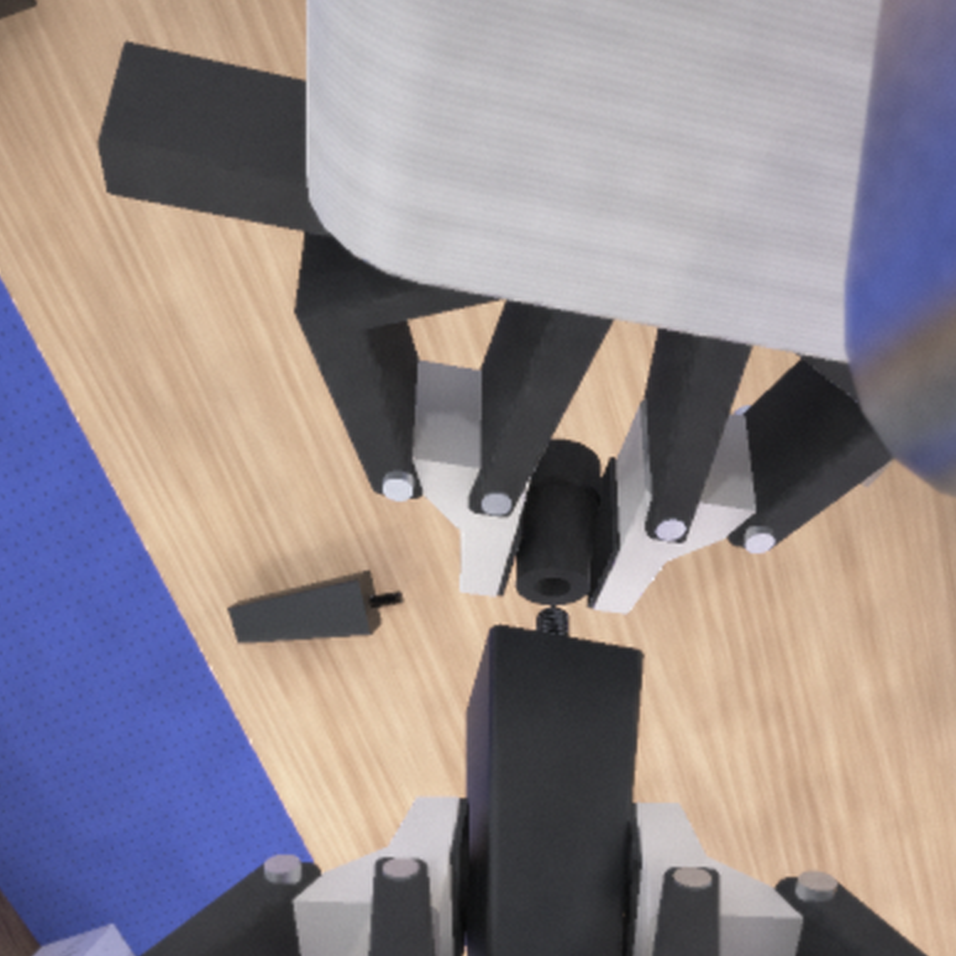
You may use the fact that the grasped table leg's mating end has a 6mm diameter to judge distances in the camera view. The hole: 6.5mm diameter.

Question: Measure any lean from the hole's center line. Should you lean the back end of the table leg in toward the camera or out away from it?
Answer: away
